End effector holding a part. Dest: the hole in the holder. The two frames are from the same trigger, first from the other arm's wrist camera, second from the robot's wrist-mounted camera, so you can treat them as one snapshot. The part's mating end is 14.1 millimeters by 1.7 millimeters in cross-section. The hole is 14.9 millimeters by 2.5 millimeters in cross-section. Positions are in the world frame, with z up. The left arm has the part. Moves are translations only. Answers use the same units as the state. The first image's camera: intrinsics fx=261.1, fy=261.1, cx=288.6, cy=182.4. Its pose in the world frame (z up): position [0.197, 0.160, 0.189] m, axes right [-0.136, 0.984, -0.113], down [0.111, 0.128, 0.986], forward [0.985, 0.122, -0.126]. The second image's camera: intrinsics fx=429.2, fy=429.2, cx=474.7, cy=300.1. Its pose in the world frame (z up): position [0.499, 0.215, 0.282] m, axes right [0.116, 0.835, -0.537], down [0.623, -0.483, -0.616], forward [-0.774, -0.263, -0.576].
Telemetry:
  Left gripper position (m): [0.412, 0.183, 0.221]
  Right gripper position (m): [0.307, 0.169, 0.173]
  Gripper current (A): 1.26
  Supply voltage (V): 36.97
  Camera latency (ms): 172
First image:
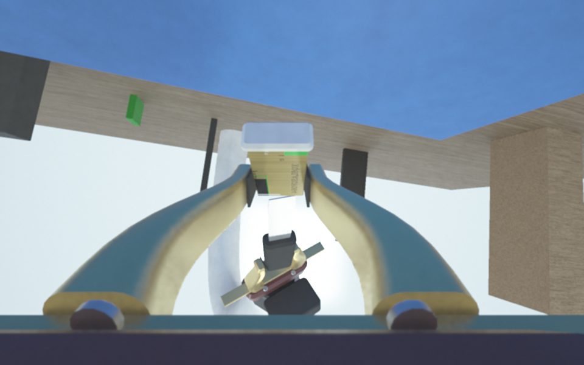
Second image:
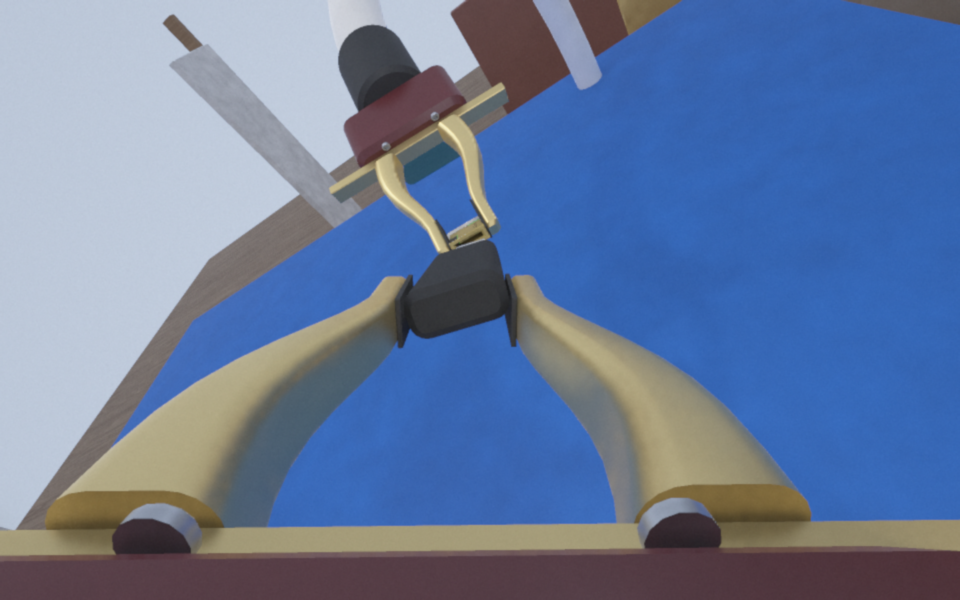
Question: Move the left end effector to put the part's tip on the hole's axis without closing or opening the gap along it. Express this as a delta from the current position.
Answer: [0.000, 0.000, 0.000]
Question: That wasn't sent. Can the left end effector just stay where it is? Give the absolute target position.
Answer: [0.412, 0.183, 0.221]
